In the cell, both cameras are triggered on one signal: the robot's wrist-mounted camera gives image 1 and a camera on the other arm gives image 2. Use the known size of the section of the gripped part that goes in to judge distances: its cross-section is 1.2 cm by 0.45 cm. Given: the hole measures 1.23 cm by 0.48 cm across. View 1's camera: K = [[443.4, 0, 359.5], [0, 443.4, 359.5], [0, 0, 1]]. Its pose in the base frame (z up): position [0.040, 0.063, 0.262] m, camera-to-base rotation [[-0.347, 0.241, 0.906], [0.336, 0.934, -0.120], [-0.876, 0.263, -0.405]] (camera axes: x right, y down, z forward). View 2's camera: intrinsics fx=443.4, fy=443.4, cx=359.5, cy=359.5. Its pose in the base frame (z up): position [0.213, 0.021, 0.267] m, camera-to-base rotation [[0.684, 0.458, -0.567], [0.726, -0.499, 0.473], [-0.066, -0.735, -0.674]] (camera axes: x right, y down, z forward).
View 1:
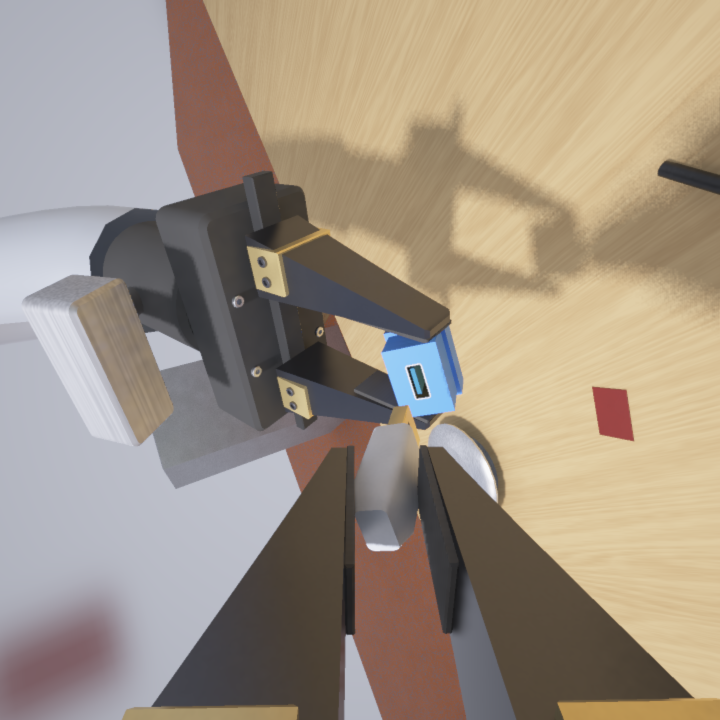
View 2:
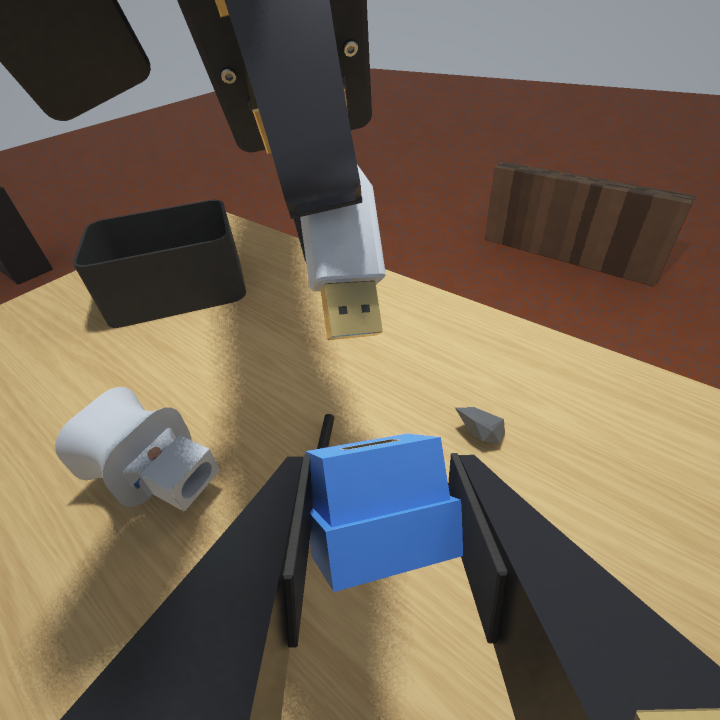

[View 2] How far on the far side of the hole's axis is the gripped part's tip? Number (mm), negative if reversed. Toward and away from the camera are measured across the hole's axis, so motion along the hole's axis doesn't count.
0
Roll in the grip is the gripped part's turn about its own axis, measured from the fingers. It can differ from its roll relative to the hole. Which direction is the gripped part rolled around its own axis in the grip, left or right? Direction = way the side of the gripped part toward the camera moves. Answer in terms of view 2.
Right
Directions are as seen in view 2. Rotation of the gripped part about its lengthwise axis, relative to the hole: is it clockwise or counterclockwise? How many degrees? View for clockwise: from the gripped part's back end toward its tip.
0 degrees
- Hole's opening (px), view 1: [418, 382]
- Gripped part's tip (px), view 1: [407, 423]
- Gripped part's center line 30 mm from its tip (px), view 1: [386, 499]
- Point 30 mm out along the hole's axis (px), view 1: [403, 435]
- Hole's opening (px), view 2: [370, 444]
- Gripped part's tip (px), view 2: [355, 336]
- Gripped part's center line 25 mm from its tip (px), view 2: [339, 229]
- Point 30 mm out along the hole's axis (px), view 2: [351, 310]
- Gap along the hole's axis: 24 mm
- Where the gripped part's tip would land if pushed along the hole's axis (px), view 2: [370, 444]
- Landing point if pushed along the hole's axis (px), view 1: [418, 382]
